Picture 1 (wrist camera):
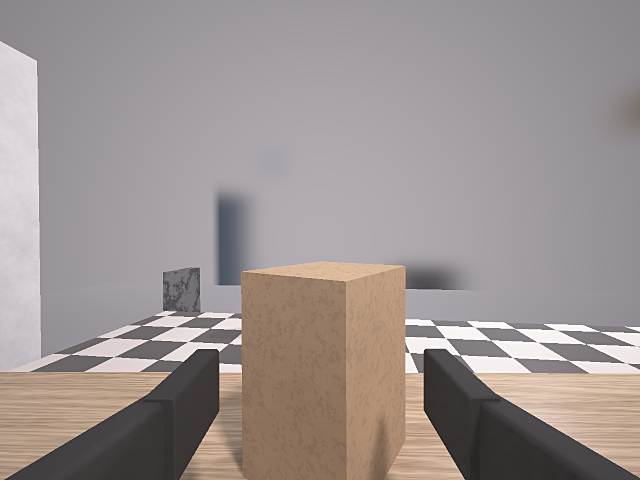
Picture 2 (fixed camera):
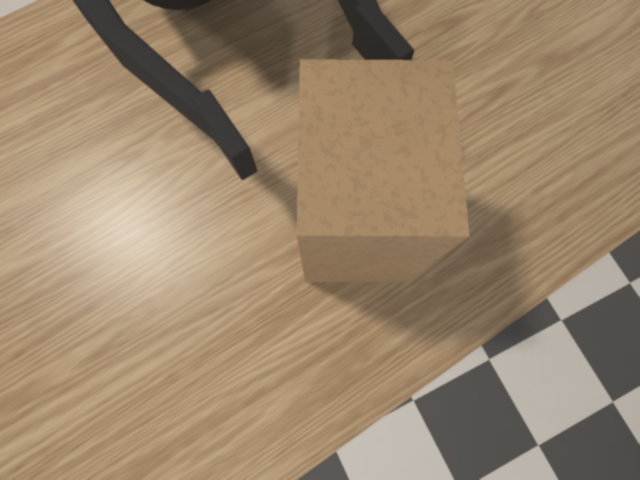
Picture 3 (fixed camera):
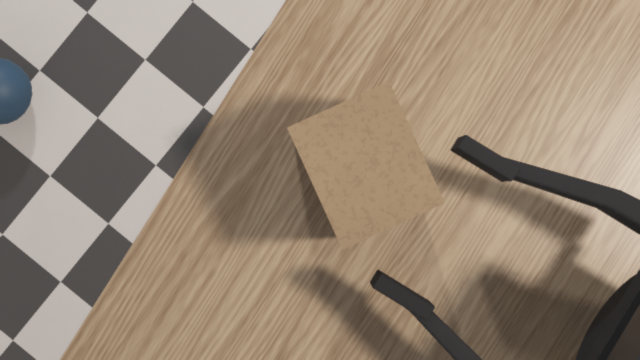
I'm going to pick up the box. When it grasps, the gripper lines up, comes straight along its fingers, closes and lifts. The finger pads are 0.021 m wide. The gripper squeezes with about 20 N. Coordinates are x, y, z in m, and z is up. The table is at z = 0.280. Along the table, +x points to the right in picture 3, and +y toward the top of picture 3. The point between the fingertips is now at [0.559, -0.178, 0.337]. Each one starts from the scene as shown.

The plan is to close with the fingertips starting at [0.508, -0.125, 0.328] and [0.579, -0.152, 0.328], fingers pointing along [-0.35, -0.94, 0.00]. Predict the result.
It slips out as the fingers close.

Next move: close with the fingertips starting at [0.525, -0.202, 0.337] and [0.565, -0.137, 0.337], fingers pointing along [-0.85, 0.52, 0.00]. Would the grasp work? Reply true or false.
false

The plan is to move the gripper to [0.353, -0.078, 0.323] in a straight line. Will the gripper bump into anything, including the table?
Yes
